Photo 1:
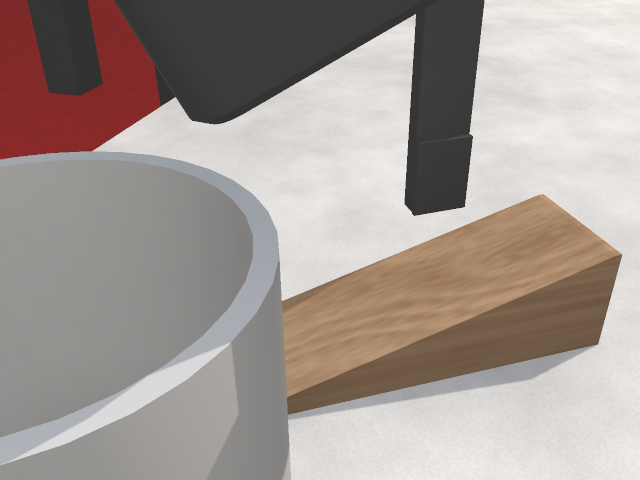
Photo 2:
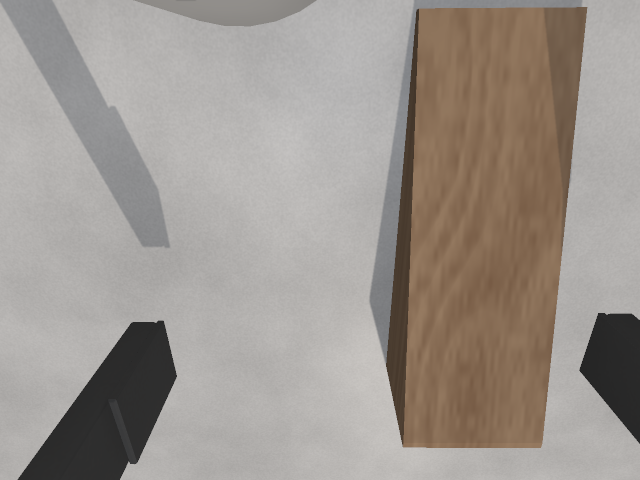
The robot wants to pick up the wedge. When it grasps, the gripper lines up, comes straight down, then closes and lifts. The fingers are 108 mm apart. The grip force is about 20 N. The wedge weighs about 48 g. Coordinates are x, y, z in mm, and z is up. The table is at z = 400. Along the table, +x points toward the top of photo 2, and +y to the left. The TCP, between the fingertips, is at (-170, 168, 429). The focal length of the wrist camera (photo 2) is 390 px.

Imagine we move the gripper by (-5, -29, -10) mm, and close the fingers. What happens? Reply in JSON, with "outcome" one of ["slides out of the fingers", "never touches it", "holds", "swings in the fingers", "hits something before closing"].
{"outcome": "holds"}
